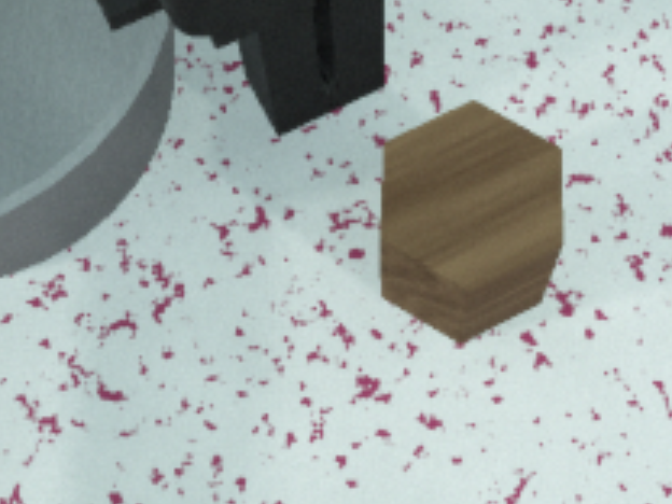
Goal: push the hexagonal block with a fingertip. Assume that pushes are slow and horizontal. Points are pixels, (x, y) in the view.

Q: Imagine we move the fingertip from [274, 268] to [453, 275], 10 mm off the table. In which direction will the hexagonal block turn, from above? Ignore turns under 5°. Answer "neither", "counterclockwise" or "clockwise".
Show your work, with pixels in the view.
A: In the view, it goes mostly right.
The center of mass is at [466, 226]. Projected to the push's height, it's at [463, 243].
The push's line passes below the center of mass.
Pushing right, below the center of mass, turns it counterclockwise.
Answer: counterclockwise
